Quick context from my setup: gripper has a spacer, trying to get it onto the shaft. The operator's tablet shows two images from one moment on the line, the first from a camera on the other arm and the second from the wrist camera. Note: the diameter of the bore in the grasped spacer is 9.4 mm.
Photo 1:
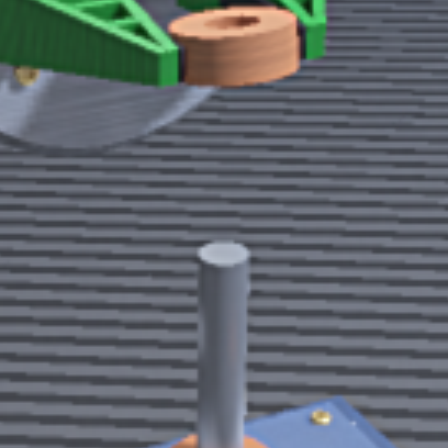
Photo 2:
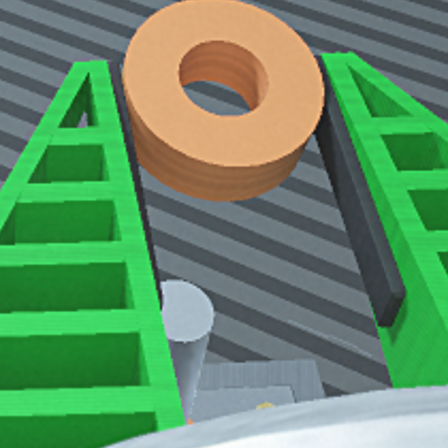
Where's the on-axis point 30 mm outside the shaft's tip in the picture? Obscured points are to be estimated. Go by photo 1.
(226,95)
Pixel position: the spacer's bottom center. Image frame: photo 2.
(210,116)
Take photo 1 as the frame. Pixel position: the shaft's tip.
(223,253)
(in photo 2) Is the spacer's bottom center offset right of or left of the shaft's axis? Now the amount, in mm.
1.0 mm left
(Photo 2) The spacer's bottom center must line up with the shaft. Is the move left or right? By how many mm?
1.0 mm right
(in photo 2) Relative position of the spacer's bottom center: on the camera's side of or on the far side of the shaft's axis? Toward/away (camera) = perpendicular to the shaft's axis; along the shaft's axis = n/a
Far side
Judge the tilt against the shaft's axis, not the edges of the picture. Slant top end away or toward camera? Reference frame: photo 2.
away
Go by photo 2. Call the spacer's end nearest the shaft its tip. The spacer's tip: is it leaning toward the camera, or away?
away
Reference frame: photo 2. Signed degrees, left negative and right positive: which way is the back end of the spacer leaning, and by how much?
+3.8°
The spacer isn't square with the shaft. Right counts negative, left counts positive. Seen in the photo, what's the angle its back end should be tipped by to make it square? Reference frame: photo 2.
3.8°
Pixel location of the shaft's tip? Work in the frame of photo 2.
(179,310)
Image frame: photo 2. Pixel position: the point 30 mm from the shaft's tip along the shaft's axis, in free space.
(208,168)
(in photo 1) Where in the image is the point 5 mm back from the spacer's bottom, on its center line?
(233,41)
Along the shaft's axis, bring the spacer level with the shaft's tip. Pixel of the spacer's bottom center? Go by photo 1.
(231,260)
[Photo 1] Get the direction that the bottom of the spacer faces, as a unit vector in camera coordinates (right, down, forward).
[0.10, 0.92, 0.37]
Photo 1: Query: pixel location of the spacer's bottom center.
(235,71)
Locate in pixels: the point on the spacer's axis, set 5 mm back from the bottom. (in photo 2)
(217,93)
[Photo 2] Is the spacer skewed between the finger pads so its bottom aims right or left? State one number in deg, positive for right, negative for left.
-0.6
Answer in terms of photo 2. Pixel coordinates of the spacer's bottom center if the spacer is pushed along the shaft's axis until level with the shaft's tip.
(175,289)
